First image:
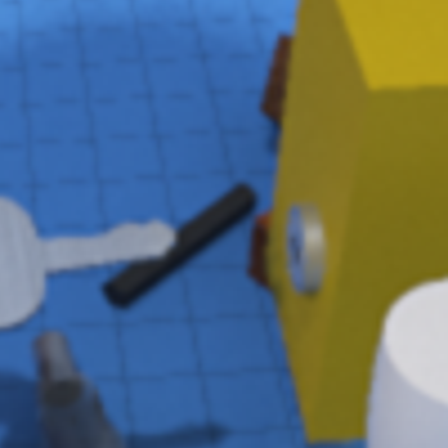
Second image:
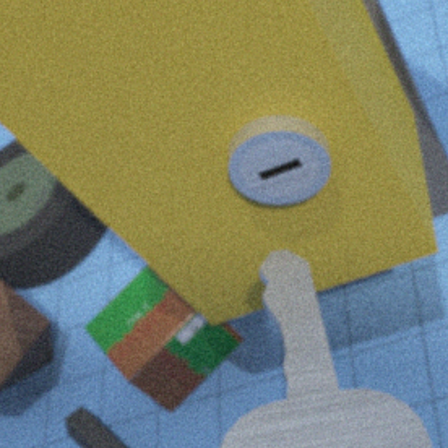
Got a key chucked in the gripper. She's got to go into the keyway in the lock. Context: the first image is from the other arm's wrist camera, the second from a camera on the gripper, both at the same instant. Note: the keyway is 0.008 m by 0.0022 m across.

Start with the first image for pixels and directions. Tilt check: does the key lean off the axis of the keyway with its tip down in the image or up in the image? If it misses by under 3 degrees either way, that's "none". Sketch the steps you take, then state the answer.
Tip at (173, 235)
30 mm back along its center line: (22, 258)
If it were straight, that would be at (19, 244)
The difference has a component of 14.1 px down in the image
At about 5.16 px/mm, that's 14.1 / 5.16 = 2.7 mm
Its back end leans asin(2.7 / 30) = 5° that way, so its tip points up in the image
Answer: up

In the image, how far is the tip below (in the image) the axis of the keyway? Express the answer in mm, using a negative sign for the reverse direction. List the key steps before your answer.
Tip at (173, 235), keyway at (296, 248)
Gap along the axis ≈ 25.2 mm
Pushed straight in, it lands at (302, 228)
Its miss has a component of 20.1 px up in the image
Scale that way ≈ 5.06 px/mm
Offset = 20.1 / 5.06 = 4.0 mm
Answer: -4.0

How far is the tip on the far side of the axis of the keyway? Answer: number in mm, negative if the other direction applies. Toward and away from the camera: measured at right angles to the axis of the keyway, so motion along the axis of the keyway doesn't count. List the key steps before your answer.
The first image: tip at (173, 235), keyway at (296, 248)
The second image: tip at (279, 255), keyway at (280, 169)
Let g be the gap along the axis, d the offset away from the first image's camera, and s the offset downward in the first image
s ≈ -4.0 mm
In the first image it looks 23.3 mm out along the axis: 0.98 g + 0.2 d = 23.3
In the second image it looks 12.6 mm out along the axis: 0.71 g + 0.64 d + 0.27 s = 12.6
Solving: g = 25.1 mm, d = -6.5 mm
Answer: -6.5

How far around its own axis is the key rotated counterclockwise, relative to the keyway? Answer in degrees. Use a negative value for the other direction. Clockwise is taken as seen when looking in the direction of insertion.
-24

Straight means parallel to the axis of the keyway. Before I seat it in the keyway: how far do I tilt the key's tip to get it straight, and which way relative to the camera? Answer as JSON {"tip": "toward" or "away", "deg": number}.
{"tip": "toward", "deg": 6}

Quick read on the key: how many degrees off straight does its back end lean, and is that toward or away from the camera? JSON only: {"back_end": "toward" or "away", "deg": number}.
{"back_end": "toward", "deg": 6}
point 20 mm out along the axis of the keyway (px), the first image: (196, 254)
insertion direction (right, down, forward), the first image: [1.00, -0.06, 0.00]
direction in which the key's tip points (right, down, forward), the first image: [0.98, -0.15, 0.10]
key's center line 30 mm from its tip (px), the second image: (316, 422)
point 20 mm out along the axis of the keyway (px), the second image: (285, 259)
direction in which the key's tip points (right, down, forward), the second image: [-0.21, -0.82, 0.54]
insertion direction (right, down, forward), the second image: [-0.09, -0.86, 0.50]
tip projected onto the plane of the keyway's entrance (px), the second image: (272, 136)
